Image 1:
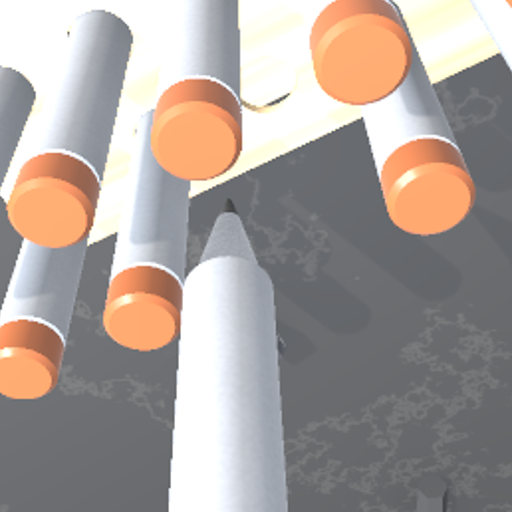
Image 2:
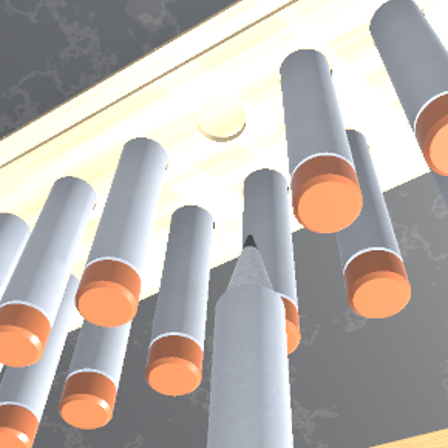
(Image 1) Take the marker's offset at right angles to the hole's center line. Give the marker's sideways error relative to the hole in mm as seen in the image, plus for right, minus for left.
-7.8 mm
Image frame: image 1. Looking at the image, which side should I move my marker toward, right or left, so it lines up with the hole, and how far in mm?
Right, 7.8 mm
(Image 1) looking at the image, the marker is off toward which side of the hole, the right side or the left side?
the left side
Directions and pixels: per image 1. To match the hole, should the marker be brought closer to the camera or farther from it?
Farther
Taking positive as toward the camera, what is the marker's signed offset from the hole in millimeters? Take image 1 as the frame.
+4.1 mm
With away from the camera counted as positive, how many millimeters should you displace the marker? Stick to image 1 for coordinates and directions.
4.1 mm
